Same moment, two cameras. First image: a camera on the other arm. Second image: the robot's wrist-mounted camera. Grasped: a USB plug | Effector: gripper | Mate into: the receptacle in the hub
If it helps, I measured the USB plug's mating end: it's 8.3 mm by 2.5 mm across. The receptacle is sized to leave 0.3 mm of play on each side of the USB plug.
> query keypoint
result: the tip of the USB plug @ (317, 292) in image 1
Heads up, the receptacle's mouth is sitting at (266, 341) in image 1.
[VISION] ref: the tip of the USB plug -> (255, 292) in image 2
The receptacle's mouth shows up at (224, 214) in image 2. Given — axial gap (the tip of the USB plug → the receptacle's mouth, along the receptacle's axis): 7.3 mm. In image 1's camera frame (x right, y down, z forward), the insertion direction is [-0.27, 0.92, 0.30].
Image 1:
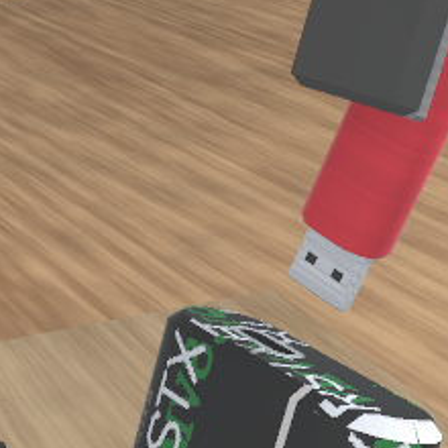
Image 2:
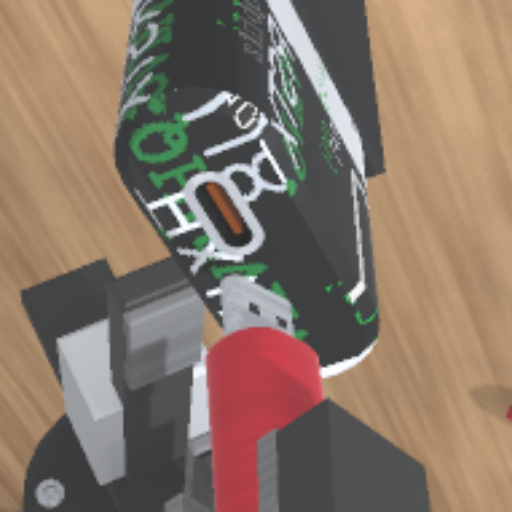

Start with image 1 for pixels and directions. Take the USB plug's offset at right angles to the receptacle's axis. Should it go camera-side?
No.
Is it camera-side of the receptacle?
Yes.
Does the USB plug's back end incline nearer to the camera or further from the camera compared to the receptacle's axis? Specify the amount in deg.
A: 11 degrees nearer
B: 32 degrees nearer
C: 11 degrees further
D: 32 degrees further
A
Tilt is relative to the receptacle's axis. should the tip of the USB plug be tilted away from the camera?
no
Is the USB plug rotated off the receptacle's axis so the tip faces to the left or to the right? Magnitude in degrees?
8 degrees left
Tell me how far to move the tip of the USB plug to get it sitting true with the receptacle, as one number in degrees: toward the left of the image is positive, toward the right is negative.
-8°
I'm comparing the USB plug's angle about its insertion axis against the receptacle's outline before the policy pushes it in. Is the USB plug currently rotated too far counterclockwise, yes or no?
Yes.
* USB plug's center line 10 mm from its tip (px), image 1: (356, 210)
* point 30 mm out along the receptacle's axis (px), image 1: (345, 73)
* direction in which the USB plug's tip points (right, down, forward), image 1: [-0.38, 0.80, 0.47]
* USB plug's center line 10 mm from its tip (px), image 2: (264, 384)
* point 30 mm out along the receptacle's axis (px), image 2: (217, 455)
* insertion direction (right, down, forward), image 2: [0.00, -0.62, 0.78]
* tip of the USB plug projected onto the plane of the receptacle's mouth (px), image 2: (255, 241)
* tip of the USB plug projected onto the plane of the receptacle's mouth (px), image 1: (298, 355)
